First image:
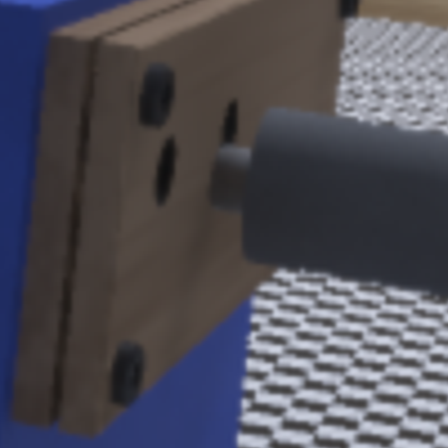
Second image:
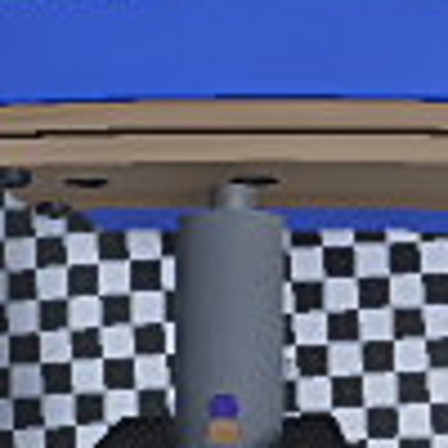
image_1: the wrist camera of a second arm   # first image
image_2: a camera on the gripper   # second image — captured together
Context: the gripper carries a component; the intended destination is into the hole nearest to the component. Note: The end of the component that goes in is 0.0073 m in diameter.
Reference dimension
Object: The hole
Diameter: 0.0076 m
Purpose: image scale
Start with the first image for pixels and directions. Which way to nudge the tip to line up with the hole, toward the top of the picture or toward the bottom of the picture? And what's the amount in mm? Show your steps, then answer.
Tip at (217, 176), hole at (229, 131)
Gap along the axis ≈ 0.1 mm
Pushed straight in, it lands at (216, 176)
Its miss has a component of 47.1 px toward the bottom of the picture
Scale that way ≈ 8.84 px/mm
Offset = 47.1 / 8.84 = 5.3 mm
=> up, 5.3 mm

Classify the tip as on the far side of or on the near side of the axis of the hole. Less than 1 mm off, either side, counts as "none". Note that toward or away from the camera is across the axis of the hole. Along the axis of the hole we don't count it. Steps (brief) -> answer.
The first image: tip at (217, 176), hole at (229, 131)
The second image: tip at (231, 187), hole at (254, 181)
Let g be the gap along the axis, d the offset away from the first image's camera, and s the offset downward in the first image
s ≈ 5.3 mm
In the first image it looks -0.5 mm out along the axis: 0.98 g + 0.22 d = -0.5
In the second image it looks -3.6 mm across the axis (right is positive): 0.99 d - 0.13 s = -3.6
Solving: g = 0.1 mm, d = -2.9 mm
=> near side

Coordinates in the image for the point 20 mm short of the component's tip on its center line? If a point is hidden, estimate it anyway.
(394, 206)

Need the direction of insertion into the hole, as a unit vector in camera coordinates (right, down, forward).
[-0.93, -0.13, 0.34]

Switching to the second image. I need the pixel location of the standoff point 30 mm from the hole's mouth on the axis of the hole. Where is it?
(251, 370)

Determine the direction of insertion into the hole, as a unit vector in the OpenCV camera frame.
[0.01, -1.00, -0.03]

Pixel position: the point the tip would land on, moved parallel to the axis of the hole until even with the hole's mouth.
(231, 186)

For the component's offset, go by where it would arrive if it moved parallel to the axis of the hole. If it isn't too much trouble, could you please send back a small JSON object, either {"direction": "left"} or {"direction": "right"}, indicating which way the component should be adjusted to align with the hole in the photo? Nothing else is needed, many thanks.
{"direction": "right"}
